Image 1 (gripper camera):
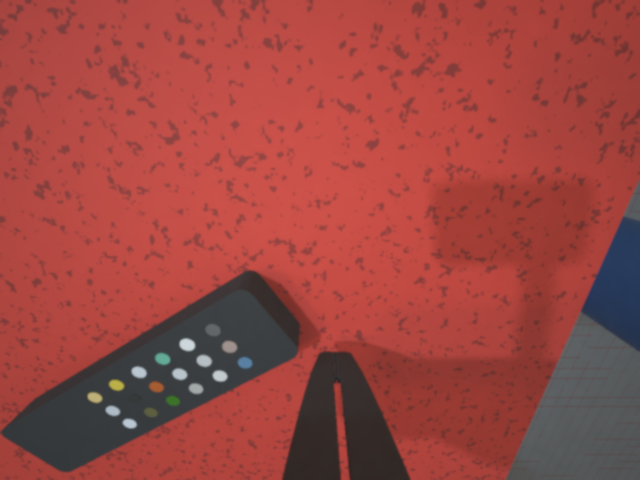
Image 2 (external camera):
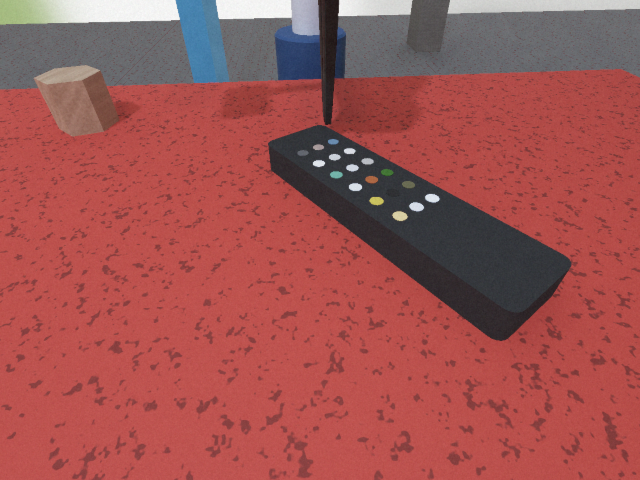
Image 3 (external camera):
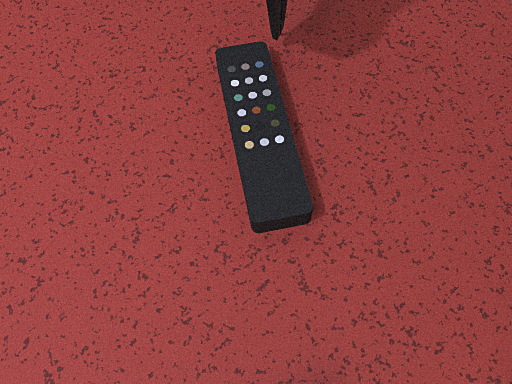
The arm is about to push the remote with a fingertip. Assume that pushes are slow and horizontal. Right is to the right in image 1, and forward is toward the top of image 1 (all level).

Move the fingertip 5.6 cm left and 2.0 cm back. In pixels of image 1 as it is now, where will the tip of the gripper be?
[230, 383]

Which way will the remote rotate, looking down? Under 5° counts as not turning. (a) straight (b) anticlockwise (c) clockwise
a

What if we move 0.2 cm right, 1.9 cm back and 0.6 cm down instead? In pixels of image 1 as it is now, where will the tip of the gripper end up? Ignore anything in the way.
[337, 373]
